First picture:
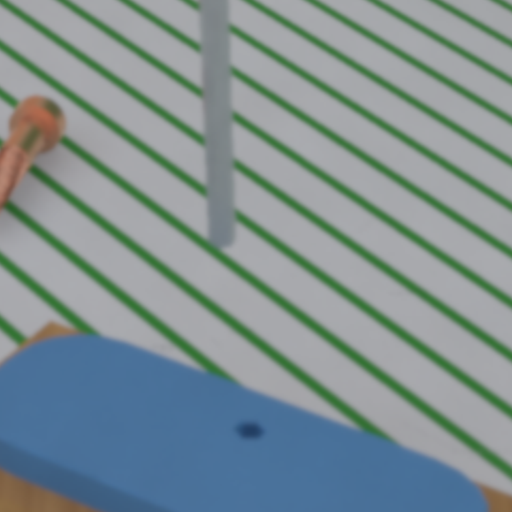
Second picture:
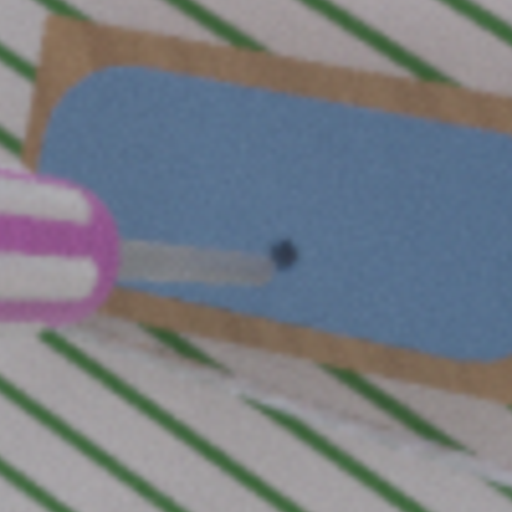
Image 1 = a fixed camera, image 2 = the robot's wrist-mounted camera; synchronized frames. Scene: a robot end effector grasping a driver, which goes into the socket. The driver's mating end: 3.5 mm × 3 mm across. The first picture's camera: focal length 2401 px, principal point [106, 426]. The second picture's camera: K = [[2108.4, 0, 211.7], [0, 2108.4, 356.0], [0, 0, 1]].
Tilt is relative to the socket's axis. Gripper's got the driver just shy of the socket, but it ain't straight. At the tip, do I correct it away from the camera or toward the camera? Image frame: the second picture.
Toward
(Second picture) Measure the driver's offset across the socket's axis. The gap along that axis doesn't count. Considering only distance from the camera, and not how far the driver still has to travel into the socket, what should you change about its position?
Move it farther from the camera
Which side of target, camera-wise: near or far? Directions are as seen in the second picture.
Near.
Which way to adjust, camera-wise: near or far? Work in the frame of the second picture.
Far.
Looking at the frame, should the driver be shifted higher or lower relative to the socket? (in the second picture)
Higher
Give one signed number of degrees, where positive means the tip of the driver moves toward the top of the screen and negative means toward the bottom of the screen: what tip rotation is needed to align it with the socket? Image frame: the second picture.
2
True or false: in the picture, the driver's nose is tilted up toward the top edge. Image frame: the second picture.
False
